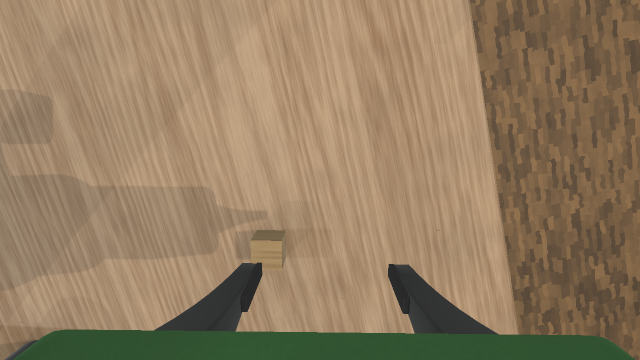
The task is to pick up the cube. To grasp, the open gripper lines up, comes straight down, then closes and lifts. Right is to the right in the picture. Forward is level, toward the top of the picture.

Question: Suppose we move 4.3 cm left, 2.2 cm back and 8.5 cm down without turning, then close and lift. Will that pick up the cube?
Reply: Yes.

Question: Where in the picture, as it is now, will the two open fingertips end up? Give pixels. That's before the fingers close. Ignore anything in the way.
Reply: [226, 244] and [303, 244]

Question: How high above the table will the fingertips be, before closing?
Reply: 1.9 cm

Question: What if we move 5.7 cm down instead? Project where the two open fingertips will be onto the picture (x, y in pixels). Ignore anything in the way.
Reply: [280, 226] and [370, 227]

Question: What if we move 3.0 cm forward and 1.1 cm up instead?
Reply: [254, 208] and [396, 209]
